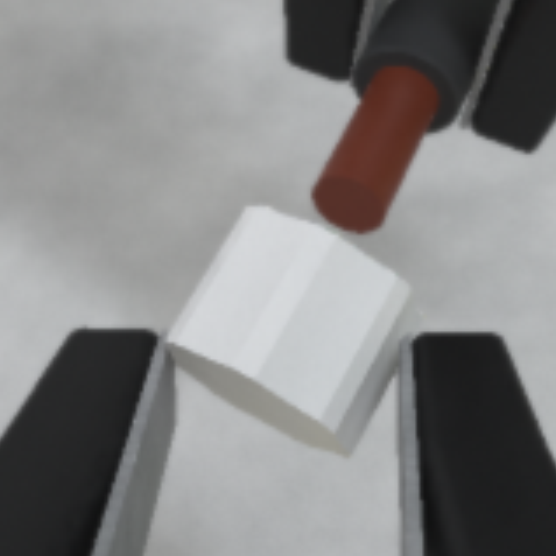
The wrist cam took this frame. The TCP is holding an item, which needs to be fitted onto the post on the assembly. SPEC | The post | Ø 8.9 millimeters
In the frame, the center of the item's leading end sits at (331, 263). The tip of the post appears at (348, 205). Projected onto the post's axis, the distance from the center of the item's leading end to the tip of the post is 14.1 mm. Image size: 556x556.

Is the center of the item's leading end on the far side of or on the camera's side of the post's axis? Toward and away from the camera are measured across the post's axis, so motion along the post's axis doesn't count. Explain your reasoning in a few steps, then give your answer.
Leading end at (331, 263), post at (348, 205)
Gap along the axis ≈ 14.1 mm
Pushed straight on, it lands at (378, 170)
Its miss has a component of 44.8 px towards the camera
Scale that way ≈ 5.89 px/mm
Offset = 44.8 / 5.89 = 7.6 mm
Answer: camera's side
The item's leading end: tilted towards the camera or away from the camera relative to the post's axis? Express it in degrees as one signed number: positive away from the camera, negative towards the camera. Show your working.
If it were straight, the item would be seen about 53° from end-on
It's seen about 75° from end-on
Its tail end leans 75 - 53 = 22° away from the camera, so its leading end points towards the camera
Answer: -22
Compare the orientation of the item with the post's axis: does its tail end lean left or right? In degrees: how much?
3° left
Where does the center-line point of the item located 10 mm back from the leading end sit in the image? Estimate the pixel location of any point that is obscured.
(282, 349)
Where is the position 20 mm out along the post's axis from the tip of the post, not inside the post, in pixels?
(279, 339)
